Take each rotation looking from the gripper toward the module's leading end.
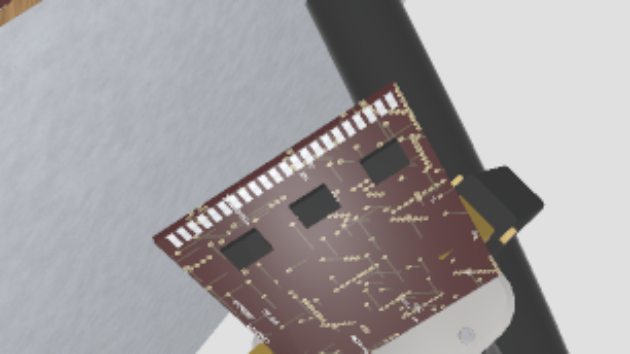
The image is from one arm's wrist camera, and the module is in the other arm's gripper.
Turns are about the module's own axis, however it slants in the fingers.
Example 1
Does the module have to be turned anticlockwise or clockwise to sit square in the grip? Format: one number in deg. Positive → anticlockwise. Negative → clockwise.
-13
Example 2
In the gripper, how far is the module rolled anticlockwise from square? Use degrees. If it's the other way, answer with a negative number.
13
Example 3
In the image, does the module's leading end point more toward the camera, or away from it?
toward
